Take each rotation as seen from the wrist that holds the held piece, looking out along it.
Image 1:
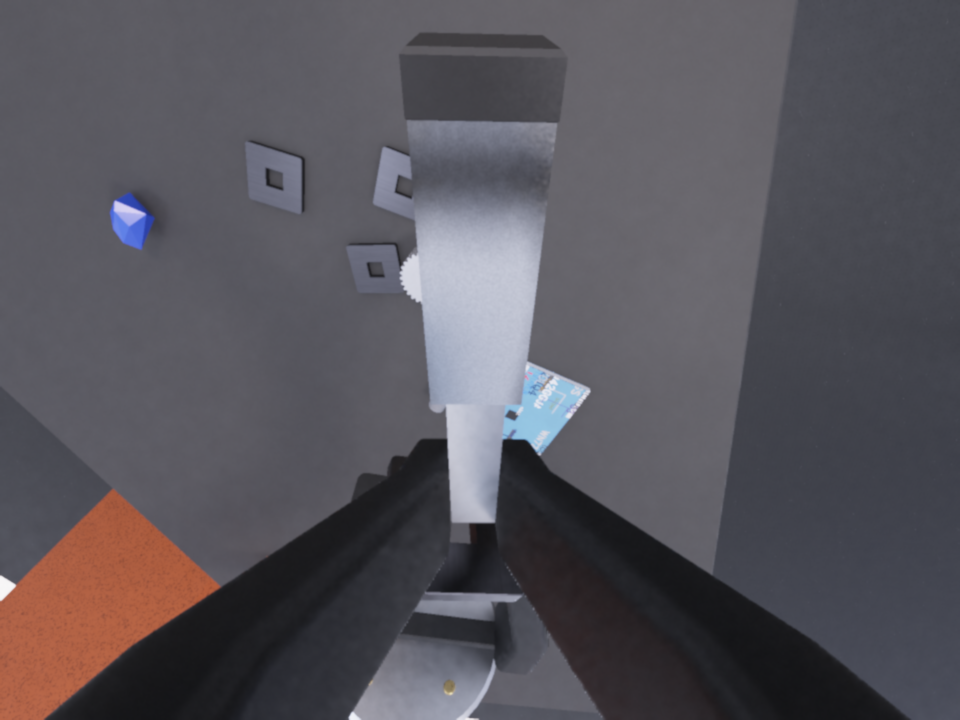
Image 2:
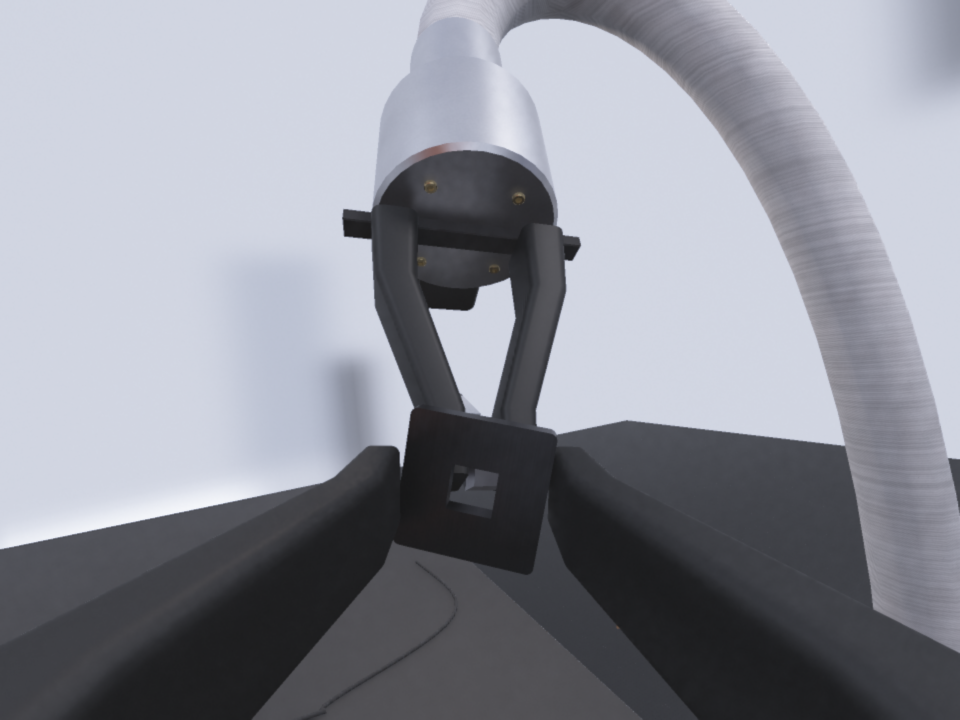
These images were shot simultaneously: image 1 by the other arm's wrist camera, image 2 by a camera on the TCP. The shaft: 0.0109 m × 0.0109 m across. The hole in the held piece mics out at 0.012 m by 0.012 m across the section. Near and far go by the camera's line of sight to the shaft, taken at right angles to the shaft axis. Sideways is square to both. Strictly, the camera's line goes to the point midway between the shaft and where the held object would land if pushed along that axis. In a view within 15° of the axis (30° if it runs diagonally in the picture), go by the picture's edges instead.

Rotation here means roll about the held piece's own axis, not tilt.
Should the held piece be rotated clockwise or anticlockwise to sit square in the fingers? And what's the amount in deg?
Anticlockwise, 9°
